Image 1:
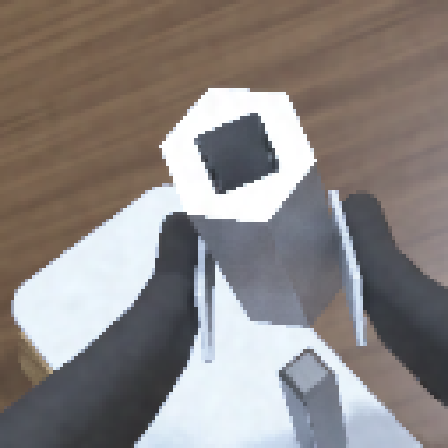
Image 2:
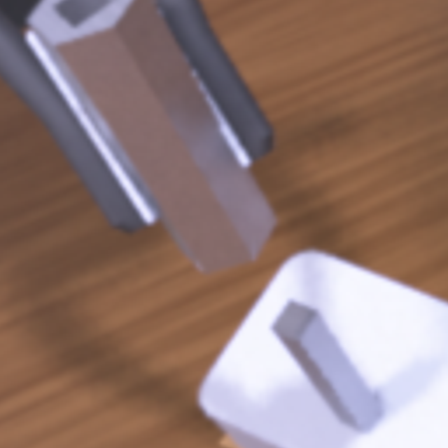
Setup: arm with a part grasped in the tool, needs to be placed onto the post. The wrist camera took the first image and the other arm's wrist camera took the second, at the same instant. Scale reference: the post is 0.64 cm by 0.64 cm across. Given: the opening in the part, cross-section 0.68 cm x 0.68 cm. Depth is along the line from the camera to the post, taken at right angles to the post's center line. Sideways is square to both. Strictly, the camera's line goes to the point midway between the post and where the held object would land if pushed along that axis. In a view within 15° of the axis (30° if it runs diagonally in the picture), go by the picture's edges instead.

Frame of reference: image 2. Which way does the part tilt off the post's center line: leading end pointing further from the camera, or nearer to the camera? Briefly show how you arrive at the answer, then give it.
If it were straight, the part would be seen about 43° from end-on
It's seen about 50° from end-on
Its rear end leans 50 - 43 = 7° further from the camera, so its leading end points nearer to the camera
So: Nearer

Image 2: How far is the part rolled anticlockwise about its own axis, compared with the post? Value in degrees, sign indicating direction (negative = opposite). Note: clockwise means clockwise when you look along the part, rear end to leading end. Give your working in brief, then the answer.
Across its leading end, its midline runs from (193, 263) to (264, 210)
Matched to the post, that would run from (202, 268) to (255, 205)
So it's rolled about 18° clockwise
So: -18

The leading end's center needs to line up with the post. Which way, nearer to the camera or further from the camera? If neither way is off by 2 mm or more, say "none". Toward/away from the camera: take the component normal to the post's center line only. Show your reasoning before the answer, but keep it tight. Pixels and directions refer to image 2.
Image 2: leading end at (229, 236), post at (291, 317)
Image 1: leading end at (287, 275), post at (306, 372)
Let g be the gap along the axis, d the offset away from image 2's camera, and s the offset to the right in image 2
s ≈ -0.6 mm
In image 2 it looks 14.5 mm out along the axis: 0.62 g + 0.78 d = 14.5
In image 1 it looks 12.4 mm out along the axis: 0.34 g - 0.94 d - 0.03 s = 12.4
Solving: g = 27.5 mm, d = -3.2 mm
So: Further

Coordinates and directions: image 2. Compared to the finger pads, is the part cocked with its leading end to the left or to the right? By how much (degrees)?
5° left
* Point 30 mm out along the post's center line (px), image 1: (287, 290)
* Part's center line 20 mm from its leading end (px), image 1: (267, 225)
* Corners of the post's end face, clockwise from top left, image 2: (287, 299), (312, 309), (295, 335), (270, 324)
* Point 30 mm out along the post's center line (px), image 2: (215, 210)
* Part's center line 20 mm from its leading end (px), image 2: (167, 135)
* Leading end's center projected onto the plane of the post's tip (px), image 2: (297, 331)
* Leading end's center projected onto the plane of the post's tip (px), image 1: (304, 351)
